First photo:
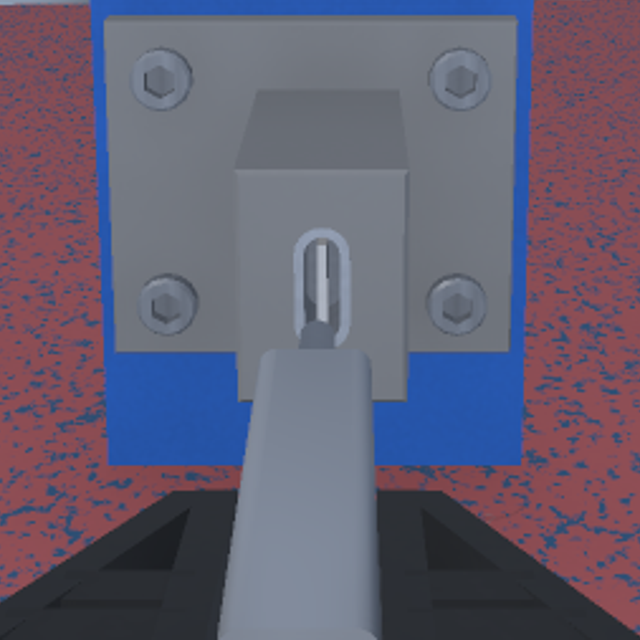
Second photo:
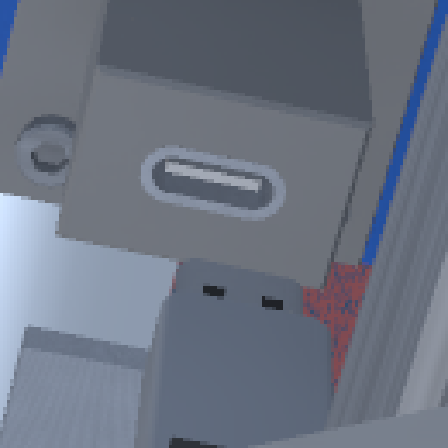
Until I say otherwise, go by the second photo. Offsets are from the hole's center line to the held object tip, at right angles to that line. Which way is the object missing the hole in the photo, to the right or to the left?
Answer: It's missing it to the right.
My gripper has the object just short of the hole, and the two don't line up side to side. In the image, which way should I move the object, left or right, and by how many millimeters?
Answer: Left, 2.0 mm
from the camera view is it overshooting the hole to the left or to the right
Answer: to the right
